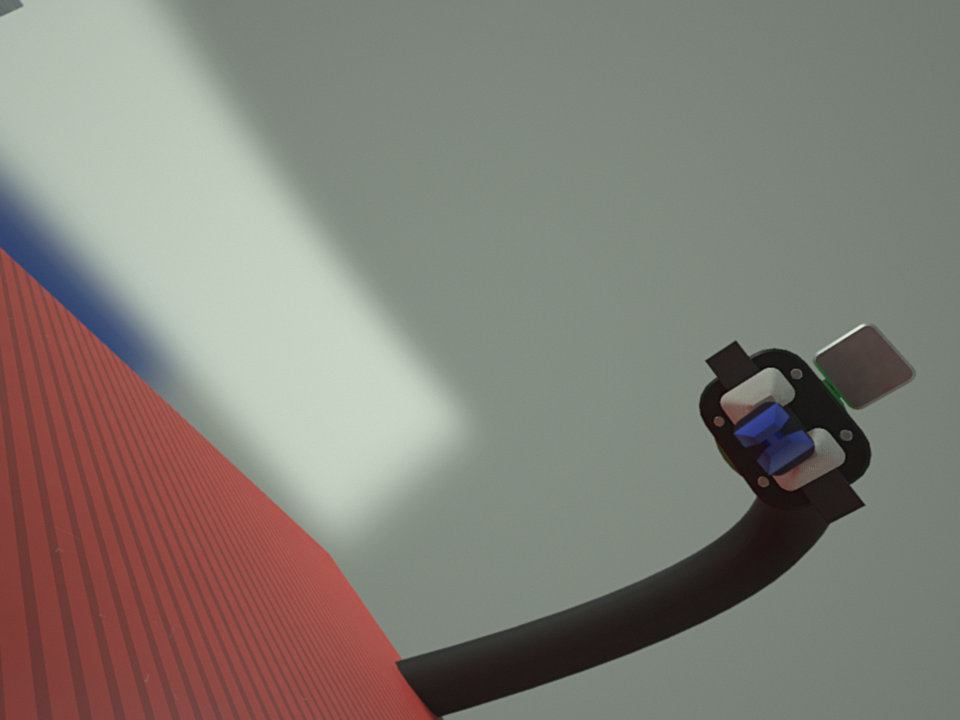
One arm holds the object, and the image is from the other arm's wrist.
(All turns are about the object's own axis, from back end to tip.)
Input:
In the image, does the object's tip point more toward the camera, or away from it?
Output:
Toward

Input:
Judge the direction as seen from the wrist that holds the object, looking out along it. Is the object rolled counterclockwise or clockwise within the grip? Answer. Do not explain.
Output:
Clockwise
